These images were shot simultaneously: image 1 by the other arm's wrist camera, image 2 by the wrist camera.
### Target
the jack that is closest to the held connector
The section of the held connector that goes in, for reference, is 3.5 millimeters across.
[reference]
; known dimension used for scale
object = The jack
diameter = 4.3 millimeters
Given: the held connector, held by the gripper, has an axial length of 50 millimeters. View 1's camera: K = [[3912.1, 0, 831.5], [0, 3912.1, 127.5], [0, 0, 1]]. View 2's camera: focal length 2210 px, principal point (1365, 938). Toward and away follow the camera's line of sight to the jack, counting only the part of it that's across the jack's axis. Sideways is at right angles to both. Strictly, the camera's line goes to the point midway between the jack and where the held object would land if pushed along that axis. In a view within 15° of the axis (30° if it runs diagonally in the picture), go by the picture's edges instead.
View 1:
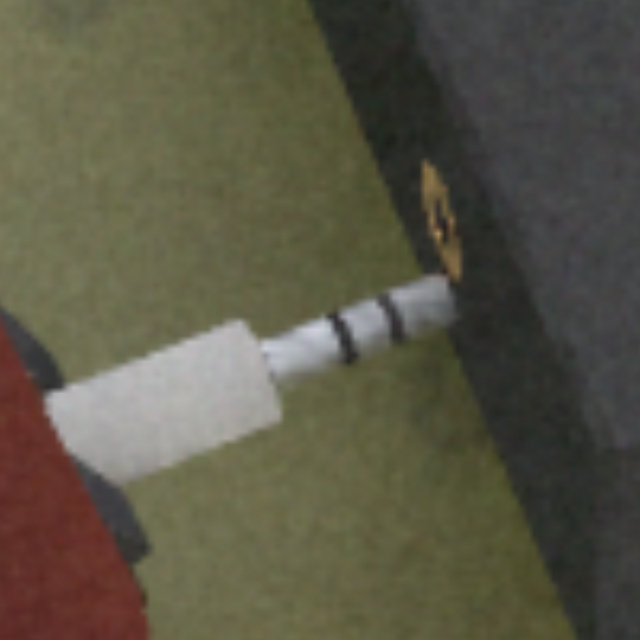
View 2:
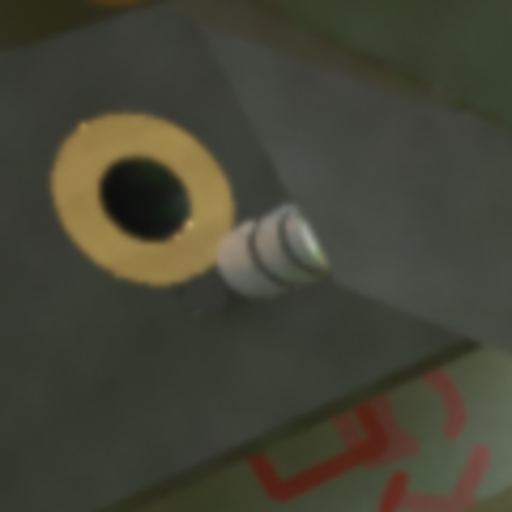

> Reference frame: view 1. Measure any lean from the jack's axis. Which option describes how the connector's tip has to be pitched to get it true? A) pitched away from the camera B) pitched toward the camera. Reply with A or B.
B
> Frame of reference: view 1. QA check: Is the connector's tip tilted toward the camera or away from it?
The tip is tilted 4° away from the camera.
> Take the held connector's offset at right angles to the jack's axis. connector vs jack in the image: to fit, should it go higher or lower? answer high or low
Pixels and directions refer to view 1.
high
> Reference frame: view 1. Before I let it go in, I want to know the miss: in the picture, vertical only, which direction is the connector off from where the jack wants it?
Down
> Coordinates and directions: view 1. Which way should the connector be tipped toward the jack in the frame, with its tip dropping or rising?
dropping
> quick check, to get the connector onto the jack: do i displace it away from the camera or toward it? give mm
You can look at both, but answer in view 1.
toward the camera, 2.0 mm
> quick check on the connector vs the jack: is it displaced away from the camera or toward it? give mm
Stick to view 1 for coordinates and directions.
away from the camera, 2.0 mm
